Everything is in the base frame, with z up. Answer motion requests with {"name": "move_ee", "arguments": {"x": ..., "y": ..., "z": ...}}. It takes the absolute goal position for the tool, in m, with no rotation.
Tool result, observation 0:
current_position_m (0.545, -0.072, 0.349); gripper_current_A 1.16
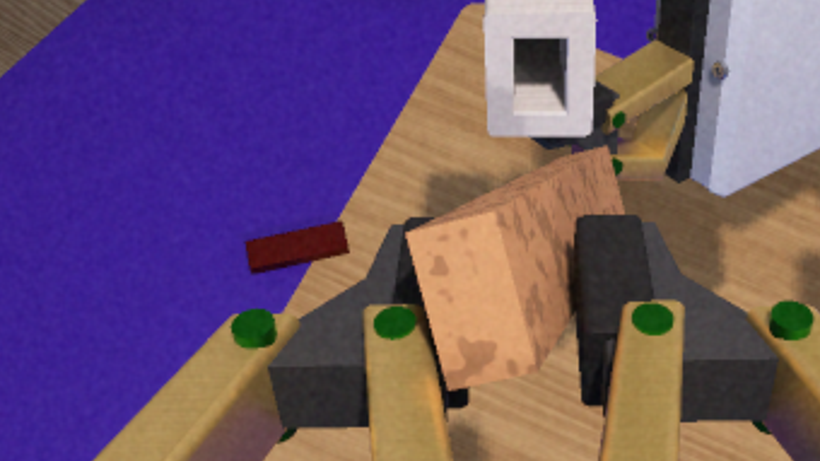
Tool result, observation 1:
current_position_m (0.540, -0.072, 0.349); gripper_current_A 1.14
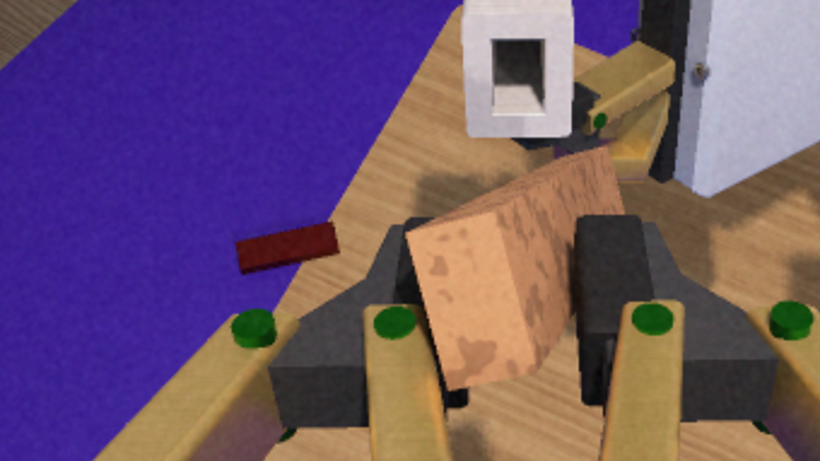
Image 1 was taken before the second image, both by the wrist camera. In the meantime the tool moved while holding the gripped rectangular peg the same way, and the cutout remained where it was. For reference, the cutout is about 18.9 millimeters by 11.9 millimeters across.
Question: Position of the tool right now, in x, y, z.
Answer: (0.540, -0.072, 0.349)

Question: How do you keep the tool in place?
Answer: {"name": "move_ee", "arguments": {"x": 0.540, "y": -0.072, "z": 0.349}}

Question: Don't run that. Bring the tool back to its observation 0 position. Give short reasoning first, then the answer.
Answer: Now at (0.540, -0.072, 0.349)
Move by (0.005, 0.000, 0.000)
x: 0.540 + 0.005 = 0.545
y: -0.072 + 0.000 = -0.072
z: 0.349 + 0.000 = 0.349
Answer: {"name": "move_ee", "arguments": {"x": 0.545, "y": -0.072, "z": 0.349}}

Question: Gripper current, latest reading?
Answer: 1.14 A
